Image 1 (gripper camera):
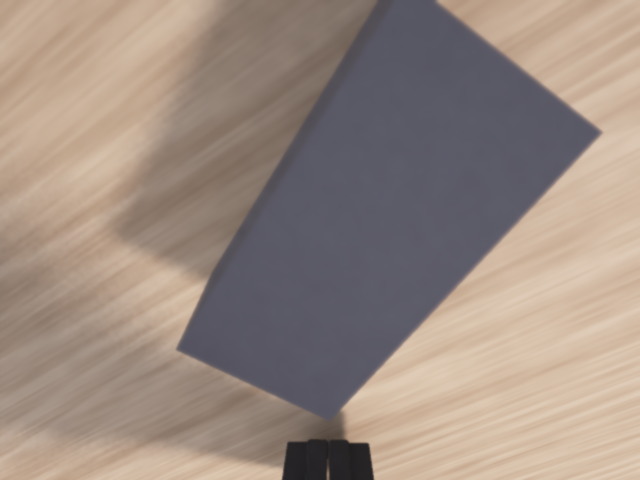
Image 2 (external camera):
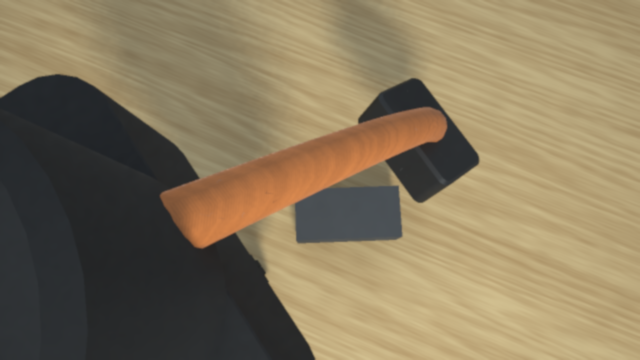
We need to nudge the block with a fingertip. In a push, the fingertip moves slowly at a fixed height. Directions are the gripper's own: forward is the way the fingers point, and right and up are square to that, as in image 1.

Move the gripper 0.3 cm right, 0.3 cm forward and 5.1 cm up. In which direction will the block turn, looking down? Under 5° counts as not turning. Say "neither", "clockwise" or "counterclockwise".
neither
